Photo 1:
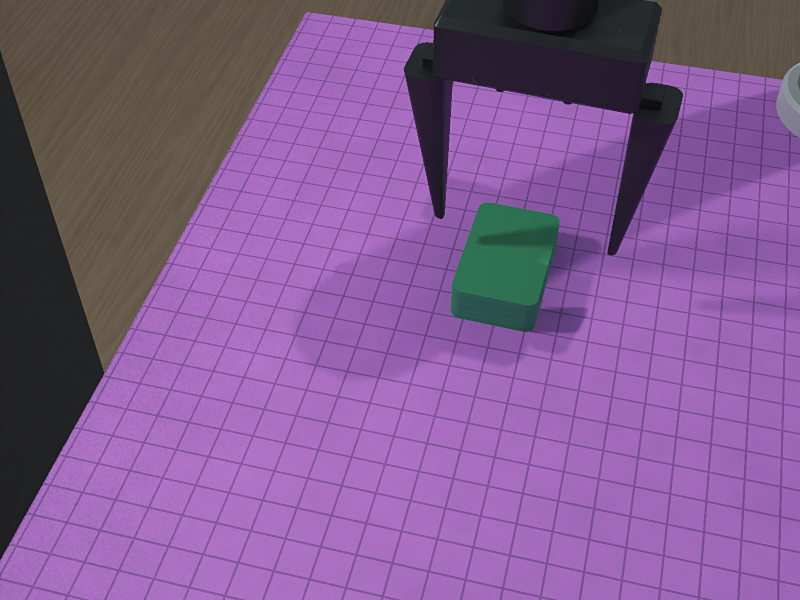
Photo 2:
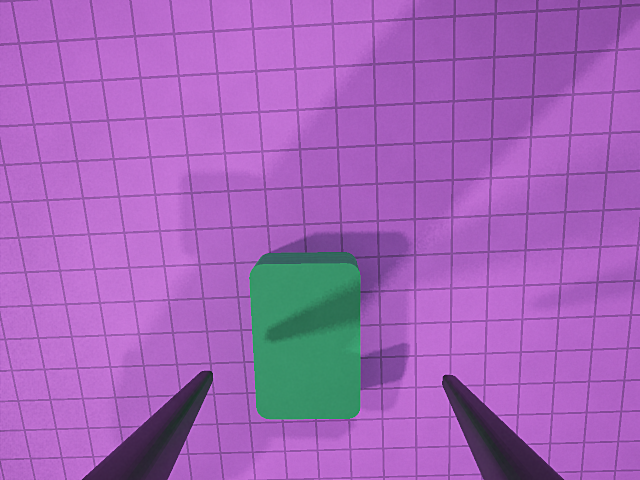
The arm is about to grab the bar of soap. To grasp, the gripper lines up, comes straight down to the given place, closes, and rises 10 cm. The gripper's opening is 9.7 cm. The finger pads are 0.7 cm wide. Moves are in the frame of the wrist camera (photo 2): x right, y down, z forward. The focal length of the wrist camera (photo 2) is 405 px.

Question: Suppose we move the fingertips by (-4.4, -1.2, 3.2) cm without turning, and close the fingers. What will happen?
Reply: A finger hits the bar of soap on the way in.

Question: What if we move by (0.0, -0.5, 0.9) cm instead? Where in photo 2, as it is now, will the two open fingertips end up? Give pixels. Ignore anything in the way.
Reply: (218, 359) and (436, 363)

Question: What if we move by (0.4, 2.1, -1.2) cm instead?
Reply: (215, 438) and (461, 443)
